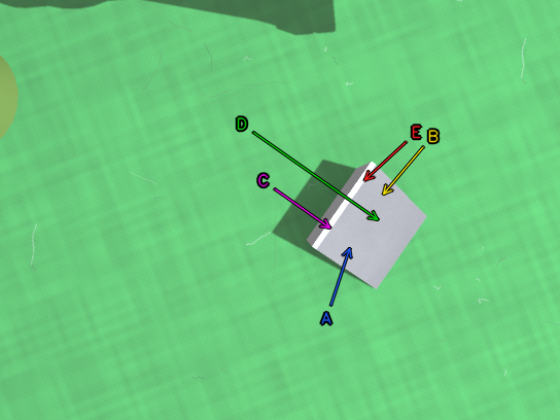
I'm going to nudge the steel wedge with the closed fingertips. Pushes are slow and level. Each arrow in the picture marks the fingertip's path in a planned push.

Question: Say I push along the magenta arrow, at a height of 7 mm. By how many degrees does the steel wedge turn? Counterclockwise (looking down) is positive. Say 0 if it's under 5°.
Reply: 28

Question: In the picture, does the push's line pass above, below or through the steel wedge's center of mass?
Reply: Below it

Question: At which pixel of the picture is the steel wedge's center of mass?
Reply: (360, 222)

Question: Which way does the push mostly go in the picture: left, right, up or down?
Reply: right
